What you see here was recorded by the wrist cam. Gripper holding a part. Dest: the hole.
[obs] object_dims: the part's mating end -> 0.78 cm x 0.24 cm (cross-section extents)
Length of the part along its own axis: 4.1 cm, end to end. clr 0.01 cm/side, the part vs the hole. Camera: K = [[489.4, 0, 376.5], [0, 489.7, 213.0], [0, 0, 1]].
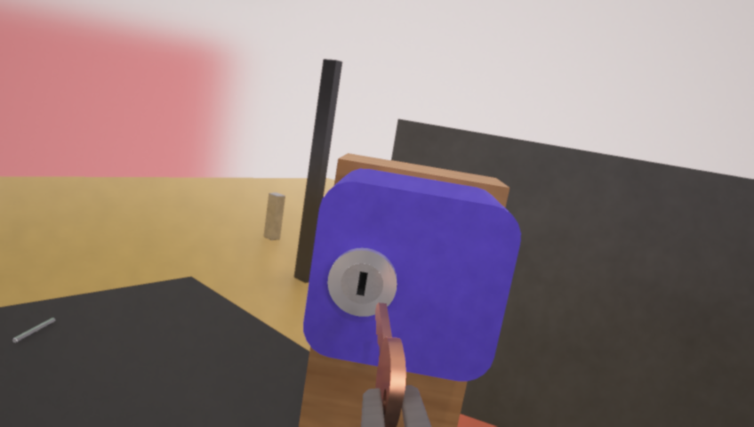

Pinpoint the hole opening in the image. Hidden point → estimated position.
[362, 283]
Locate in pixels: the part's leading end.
[379, 308]
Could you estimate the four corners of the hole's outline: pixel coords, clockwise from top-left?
[359, 271], [368, 272], [364, 296], [356, 294]
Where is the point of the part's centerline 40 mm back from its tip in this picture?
[393, 406]
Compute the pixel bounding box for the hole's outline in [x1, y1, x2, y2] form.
[356, 271, 368, 296]
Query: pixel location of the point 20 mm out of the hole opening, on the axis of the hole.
[355, 307]
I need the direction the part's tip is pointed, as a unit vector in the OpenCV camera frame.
[-0.07, -0.37, 0.93]
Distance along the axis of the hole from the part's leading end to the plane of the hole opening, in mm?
11.5 mm
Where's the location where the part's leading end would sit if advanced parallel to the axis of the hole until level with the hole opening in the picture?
[381, 295]
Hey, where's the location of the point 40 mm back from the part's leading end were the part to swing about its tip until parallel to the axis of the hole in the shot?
[368, 377]
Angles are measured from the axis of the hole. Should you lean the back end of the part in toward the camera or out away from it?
toward
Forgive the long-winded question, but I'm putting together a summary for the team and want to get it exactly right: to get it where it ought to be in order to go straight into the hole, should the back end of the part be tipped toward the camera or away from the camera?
Toward
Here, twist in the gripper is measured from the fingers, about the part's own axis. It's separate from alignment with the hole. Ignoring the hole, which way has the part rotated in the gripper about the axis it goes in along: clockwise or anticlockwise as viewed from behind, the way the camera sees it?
clockwise
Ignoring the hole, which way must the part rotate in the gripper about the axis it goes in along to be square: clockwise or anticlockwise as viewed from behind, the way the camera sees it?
anticlockwise
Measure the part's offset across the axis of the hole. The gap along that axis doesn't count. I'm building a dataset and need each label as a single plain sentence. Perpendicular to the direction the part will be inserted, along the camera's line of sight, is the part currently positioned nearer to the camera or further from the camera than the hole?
It is positioned further from the camera.
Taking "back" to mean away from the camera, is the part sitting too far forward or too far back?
too far back
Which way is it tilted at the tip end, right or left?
left
